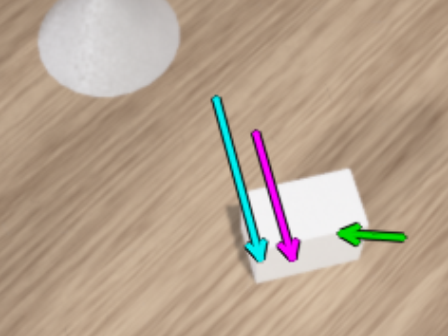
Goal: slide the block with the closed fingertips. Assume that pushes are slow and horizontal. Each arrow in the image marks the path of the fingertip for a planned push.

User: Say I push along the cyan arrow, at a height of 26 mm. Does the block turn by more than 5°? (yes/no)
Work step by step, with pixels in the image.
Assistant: The push goes from [216, 98] to [260, 258].
In the image, it goes mostly down.
The center of mass is at [301, 227]. Projected to the push's height, it's at [303, 217].
The push's line passes left of the center of mass.
Pushing down, left of the center of mass, turns it counterclockwise.
Answer: yes
